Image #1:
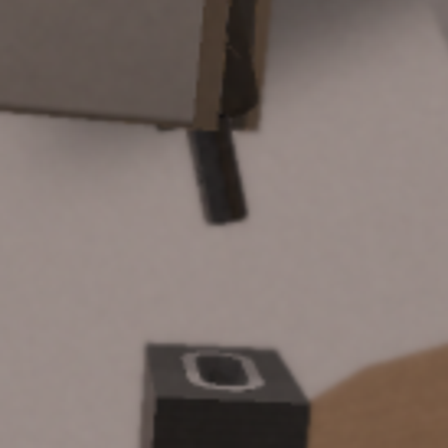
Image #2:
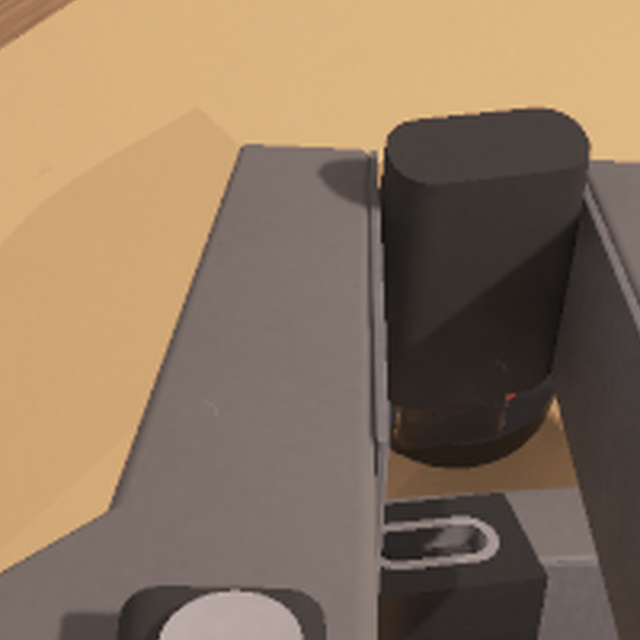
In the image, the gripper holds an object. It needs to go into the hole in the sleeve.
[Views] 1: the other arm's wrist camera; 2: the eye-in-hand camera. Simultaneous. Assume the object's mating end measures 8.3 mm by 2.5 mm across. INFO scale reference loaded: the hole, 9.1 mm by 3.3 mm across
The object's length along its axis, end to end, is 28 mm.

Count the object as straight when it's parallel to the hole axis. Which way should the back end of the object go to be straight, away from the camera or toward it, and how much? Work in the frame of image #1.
Toward the camera, 4.9 degrees.
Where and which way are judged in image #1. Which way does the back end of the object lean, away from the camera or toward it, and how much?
Away from the camera, 4.9 degrees.
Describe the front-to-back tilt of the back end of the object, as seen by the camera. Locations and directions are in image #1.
Leaning away from the camera
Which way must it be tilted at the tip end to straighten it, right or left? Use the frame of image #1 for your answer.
left
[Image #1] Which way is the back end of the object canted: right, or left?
It's canted left.
